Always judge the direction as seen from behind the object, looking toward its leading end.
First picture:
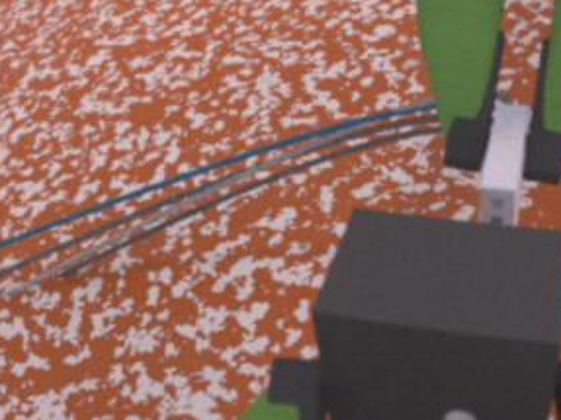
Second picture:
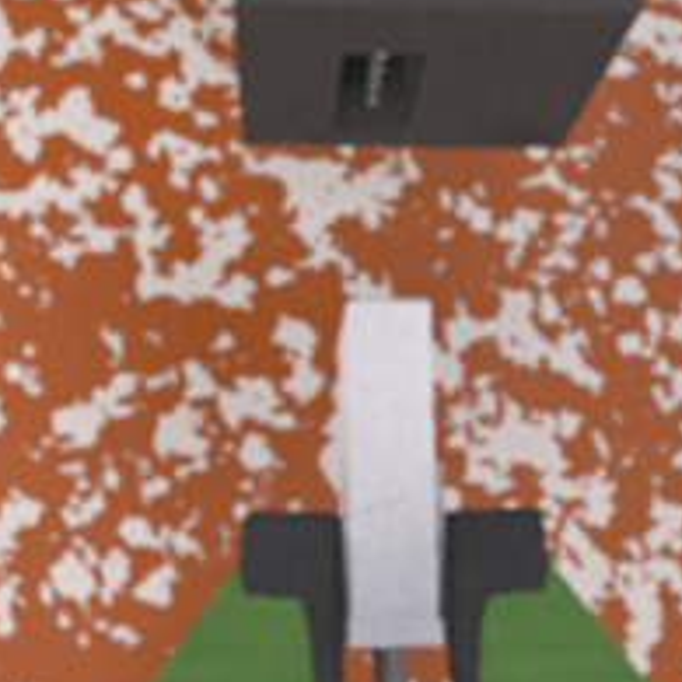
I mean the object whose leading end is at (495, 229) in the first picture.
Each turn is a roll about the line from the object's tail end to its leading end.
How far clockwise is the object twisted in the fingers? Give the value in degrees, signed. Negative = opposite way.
4.5
